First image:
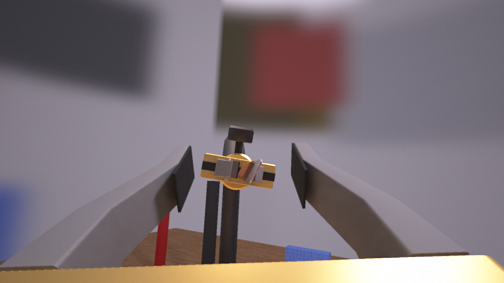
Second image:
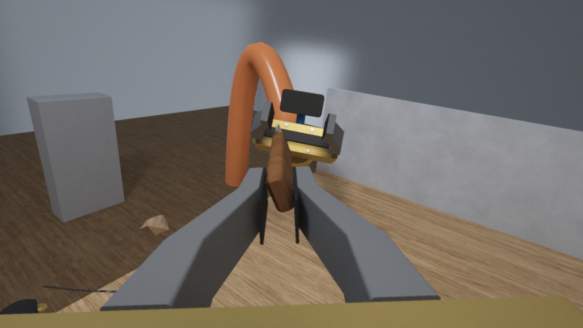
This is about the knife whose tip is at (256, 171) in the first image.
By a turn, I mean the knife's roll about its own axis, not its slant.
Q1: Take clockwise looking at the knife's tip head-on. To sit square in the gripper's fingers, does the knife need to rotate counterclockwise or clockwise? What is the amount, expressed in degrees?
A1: 19° counterclockwise
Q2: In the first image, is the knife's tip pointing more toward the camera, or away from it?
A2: Toward
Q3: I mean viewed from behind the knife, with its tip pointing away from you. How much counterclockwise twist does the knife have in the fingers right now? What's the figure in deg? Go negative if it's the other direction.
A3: 19
